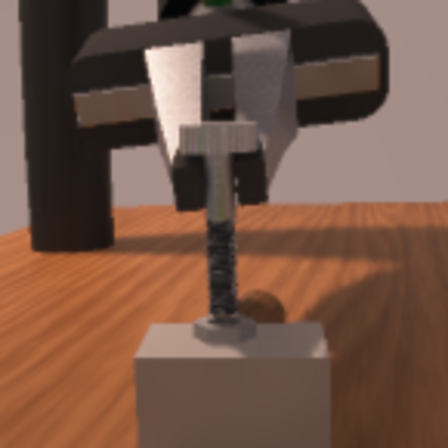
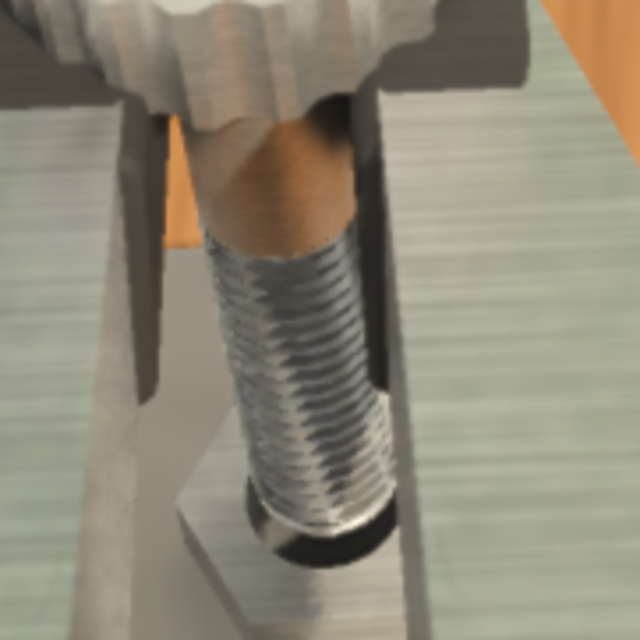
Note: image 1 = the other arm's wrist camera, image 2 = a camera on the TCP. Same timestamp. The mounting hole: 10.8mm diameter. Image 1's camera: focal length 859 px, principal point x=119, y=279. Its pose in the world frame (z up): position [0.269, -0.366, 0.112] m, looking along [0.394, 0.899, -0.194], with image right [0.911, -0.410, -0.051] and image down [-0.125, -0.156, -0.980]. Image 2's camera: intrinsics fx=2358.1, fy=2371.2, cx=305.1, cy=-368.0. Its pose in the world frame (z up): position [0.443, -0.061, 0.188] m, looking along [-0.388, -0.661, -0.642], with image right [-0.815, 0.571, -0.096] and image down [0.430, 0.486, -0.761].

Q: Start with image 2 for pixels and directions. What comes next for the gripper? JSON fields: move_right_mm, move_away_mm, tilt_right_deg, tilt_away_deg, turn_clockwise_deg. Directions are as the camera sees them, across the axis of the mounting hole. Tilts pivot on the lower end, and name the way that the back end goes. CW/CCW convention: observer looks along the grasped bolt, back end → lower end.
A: {"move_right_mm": -0.3, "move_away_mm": -0.2, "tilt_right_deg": 0, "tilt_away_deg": 0, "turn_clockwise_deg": 0}
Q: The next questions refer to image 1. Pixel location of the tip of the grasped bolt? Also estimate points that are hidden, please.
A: x=223, y=313
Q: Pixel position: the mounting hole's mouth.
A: x=224, y=321
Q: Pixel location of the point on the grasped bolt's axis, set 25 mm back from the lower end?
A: x=221, y=235
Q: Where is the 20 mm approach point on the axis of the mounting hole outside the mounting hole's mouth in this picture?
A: x=222, y=258
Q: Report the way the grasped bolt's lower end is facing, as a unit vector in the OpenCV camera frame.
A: [0.05, 0.98, 0.19]
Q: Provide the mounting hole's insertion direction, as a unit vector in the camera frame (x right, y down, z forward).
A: [0.05, 0.98, 0.19]
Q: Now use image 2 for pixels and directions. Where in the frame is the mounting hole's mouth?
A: x=325, y=491
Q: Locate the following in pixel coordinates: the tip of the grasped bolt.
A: x=326, y=468
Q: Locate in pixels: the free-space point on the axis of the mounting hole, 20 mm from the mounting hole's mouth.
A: x=296, y=317
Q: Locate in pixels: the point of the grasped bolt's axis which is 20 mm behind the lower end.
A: x=296, y=290
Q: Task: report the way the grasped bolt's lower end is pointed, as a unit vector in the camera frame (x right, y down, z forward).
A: [0.10, 0.76, 0.64]
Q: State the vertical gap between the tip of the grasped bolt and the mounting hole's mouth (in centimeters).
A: 0.24 cm
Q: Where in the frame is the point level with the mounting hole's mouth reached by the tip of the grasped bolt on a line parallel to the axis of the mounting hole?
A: x=329, y=488
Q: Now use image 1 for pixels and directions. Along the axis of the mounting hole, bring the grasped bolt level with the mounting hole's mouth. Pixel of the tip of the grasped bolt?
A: x=223, y=321
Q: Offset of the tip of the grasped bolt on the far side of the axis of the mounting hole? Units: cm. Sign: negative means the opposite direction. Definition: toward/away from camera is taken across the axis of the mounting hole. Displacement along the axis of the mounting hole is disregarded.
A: -0.02
